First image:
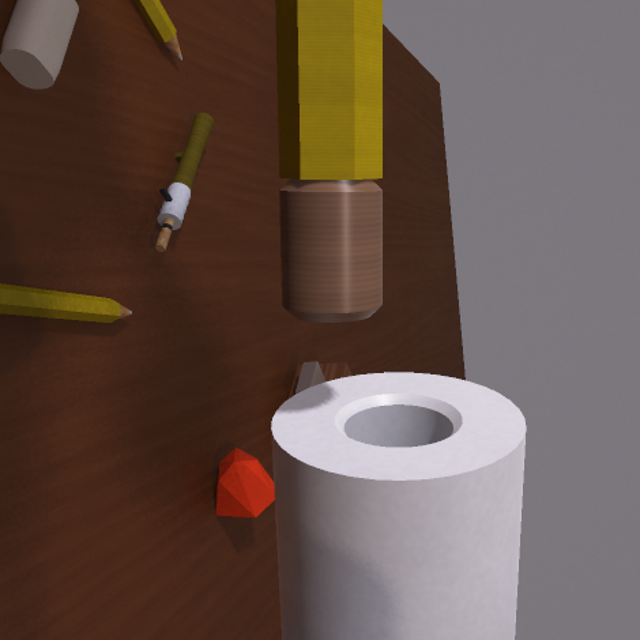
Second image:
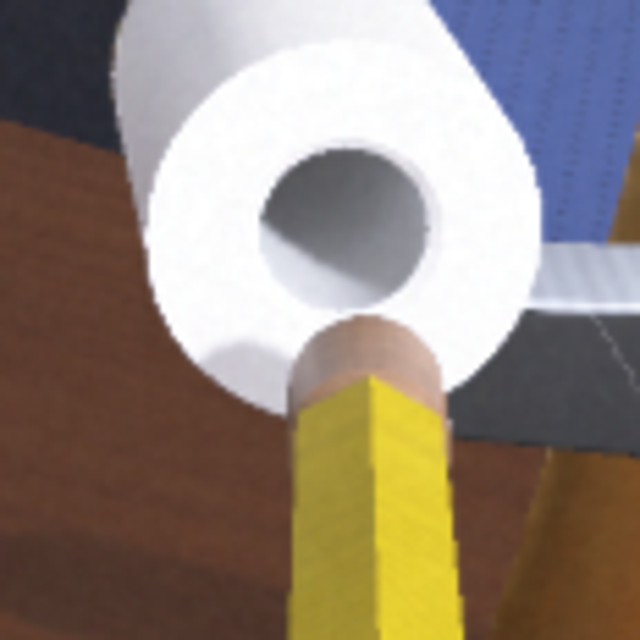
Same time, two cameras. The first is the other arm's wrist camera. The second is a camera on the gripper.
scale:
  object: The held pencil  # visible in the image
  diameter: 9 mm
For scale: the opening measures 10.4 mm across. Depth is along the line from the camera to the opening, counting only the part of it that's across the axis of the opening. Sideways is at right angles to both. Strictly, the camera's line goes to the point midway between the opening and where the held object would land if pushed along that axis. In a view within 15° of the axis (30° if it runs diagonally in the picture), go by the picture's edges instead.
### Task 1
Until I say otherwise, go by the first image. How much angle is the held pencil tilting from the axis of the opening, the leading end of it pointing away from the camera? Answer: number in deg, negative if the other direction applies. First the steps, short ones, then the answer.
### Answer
If it were straight, the held pencil would be seen about 73° from end-on
It's seen about 79° from end-on
Its rear end leans 79 - 73 = 6° further from the camera, so its leading end points nearer to the camera
So: -6
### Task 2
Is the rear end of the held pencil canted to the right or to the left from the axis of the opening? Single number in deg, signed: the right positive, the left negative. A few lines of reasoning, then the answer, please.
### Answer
Leading end at (332, 314)
20 mm back along its center line: (330, 84)
If it were straight, that would be at (326, 84)
The difference has a component of 2.3 px to the right
At about 11.94 px/mm, that's 2.3 / 11.94 = 0.2 mm
Its rear end leans asin(0.2 / 20) = 1° that way, so its leading end points to the left
So: 1
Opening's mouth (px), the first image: (398, 418)
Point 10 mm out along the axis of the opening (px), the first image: (398, 317)
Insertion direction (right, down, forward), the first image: [0.00, 0.95, 0.31]
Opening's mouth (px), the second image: (345, 234)
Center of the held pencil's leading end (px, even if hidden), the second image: (366, 384)
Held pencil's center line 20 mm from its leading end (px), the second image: (369, 504)
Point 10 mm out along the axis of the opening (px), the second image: (365, 282)
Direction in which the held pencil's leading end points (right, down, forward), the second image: [-0.01, -0.25, 0.97]
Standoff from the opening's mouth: 10.3 mm
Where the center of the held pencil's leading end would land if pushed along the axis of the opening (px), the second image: (345, 330)
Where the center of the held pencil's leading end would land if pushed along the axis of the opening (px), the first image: (335, 419)
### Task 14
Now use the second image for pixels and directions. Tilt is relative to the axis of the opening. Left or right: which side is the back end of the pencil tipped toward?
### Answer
Left
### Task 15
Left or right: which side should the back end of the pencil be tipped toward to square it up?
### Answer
Right
